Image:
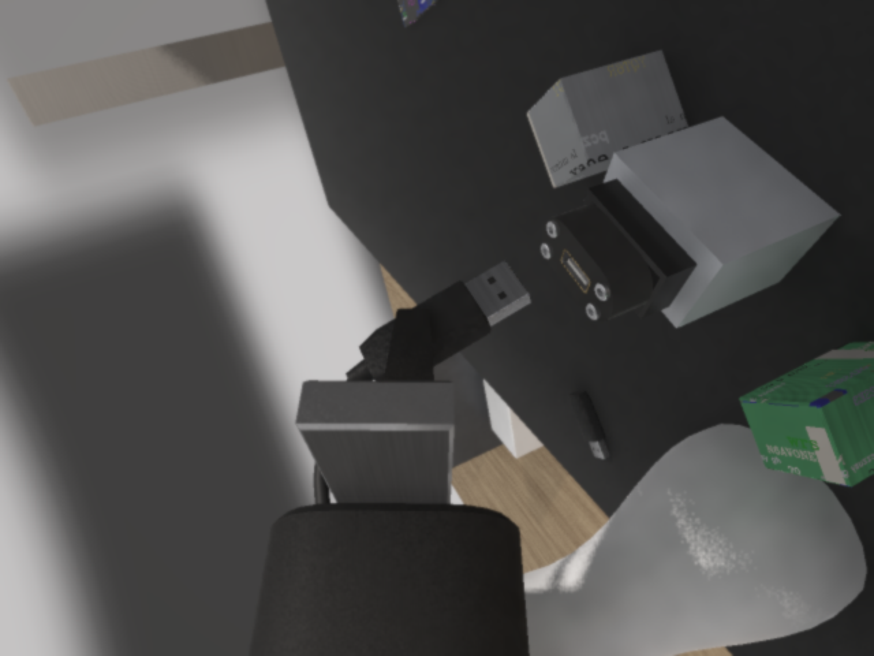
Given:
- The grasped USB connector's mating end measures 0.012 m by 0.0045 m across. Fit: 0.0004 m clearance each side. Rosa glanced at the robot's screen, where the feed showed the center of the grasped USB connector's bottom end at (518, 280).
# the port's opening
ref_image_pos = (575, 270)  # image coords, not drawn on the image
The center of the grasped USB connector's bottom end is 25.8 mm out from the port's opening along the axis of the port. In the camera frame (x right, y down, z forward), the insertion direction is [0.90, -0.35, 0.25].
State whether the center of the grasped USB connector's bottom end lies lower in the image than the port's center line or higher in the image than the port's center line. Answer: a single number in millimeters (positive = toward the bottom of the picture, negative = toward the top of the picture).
-3
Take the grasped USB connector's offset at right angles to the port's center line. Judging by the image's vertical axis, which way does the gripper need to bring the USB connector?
Down
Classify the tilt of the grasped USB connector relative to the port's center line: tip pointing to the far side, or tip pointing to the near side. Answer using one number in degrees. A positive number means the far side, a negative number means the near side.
-14
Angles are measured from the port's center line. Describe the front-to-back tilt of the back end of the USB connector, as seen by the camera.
Leaning away from the camera
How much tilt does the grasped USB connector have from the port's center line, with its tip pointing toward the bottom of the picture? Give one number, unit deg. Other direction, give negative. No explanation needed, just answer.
-9
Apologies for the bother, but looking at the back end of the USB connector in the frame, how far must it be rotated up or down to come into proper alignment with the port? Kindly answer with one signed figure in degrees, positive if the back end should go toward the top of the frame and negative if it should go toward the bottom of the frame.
+9°
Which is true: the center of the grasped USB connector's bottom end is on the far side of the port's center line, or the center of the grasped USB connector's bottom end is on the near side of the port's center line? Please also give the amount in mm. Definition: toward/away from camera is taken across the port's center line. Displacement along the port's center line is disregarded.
near side, 18 mm
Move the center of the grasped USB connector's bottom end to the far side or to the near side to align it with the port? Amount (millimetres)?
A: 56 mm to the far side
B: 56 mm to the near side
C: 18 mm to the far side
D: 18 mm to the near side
C
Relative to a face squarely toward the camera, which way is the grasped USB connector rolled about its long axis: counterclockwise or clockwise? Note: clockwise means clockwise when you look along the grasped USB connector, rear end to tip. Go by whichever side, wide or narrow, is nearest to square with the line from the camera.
counterclockwise
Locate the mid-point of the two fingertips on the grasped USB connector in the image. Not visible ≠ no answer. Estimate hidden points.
(414, 326)
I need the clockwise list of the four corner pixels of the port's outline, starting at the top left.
(565, 249), (590, 281), (585, 292), (561, 261)
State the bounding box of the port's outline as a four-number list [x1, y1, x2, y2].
[561, 249, 590, 292]
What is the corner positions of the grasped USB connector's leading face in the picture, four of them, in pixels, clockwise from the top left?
(504, 259), (529, 293), (531, 302), (507, 269)
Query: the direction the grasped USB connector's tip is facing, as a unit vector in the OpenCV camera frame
[0.86, -0.51, 0.01]
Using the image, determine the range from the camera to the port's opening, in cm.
16.2 cm
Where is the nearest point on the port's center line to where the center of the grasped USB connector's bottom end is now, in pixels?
(498, 301)
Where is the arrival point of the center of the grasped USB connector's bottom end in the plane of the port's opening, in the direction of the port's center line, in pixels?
(603, 247)
